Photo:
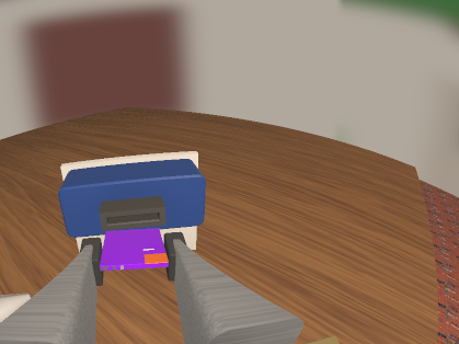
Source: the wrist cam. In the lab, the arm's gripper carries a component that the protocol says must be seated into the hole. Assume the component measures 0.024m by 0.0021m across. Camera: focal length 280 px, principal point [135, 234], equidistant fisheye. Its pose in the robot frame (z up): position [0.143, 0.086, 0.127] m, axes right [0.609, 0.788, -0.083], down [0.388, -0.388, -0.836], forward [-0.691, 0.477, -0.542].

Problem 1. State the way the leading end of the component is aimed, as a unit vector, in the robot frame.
[-0.81, 0.57, -0.17]
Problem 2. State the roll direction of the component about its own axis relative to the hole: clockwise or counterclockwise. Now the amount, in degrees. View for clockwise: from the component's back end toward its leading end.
clockwise, 2°
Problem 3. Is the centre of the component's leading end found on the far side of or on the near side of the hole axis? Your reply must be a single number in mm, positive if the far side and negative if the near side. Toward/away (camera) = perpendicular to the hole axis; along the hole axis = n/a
-0.9
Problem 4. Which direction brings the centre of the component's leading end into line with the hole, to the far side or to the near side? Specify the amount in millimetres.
far side, 0.9 mm
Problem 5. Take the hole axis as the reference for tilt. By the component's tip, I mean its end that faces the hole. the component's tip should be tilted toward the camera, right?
yes
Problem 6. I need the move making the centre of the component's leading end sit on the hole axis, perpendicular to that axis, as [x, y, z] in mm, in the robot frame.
[0.4, 0.5, -0.9]
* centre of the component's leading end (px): [132, 231]
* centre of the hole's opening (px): [133, 219]
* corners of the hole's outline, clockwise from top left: [107, 218], [158, 213], [159, 219], [107, 224]
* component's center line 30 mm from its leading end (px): [134, 264]
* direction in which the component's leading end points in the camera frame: [-0.03, -0.39, 0.92]
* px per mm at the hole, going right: 2.0
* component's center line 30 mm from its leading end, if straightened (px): [135, 275]
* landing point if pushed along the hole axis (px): [131, 217]
